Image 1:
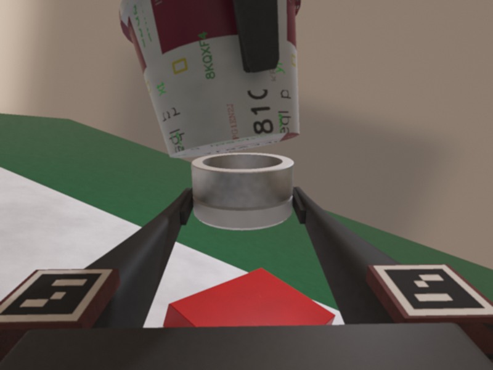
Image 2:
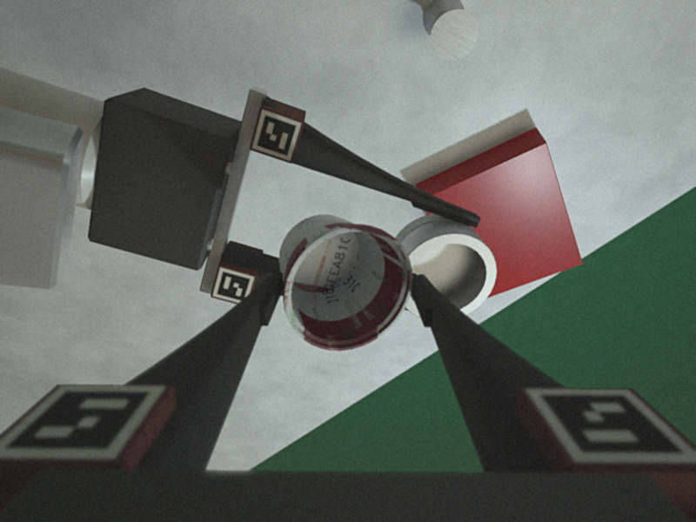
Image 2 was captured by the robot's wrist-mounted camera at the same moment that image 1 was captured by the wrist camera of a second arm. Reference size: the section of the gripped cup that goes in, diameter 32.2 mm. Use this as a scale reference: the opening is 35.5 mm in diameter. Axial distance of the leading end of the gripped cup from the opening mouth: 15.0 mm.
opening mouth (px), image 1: (242, 160)
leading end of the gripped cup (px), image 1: (234, 146)
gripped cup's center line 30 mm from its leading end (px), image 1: (213, 25)
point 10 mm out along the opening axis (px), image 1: (242, 138)
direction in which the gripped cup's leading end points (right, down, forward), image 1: [0.17, 0.98, 0.04]
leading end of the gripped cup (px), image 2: (320, 255)
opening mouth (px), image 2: (447, 279)
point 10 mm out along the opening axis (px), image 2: (454, 291)
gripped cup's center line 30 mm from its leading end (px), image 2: (348, 288)
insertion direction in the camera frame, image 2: [-0.09, -0.46, 0.88]
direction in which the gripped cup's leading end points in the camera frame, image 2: [-0.35, -0.36, 0.87]
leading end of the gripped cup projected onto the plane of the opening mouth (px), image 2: (319, 239)
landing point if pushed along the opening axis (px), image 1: (235, 203)
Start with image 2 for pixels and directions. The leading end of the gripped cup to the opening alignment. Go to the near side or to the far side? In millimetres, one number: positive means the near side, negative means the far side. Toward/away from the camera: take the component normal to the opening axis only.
-39.7
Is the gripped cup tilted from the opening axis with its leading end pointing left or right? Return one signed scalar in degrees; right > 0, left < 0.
-16
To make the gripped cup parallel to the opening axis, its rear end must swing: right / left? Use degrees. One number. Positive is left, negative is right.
16
